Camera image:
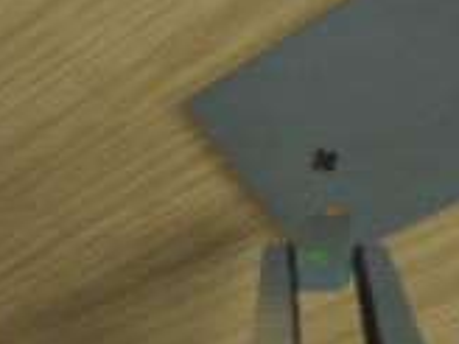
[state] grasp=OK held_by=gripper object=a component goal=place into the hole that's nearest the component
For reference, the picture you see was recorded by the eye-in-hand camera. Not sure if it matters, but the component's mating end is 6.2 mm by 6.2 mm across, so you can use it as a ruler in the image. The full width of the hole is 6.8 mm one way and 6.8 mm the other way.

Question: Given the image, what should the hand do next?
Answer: Tilt the component's tail end 7.2° to the right and 10.9° further from the camera, pivoting on its leading end. Twist it 26.2° anticlockwise, as seen from its tail end. Move the component 0.11 cm to the left and 0.22 cm nearer to the camera. Then slide it straight in.
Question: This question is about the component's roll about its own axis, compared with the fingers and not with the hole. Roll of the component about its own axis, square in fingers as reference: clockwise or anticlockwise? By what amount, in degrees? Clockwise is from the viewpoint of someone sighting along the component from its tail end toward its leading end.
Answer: Hard to tell from this view: somewhere between 16.0° clockwise and 14.0° anticlockwise. A closer look or another angle would help.
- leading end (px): [333, 217]
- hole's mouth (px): [324, 160]
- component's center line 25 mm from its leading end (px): [320, 268]
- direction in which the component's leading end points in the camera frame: [0.21, -0.46, 0.87]
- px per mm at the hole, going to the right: 4.1
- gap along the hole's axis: 2.17 cm
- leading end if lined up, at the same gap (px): [327, 209]
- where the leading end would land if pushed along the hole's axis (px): [329, 168]
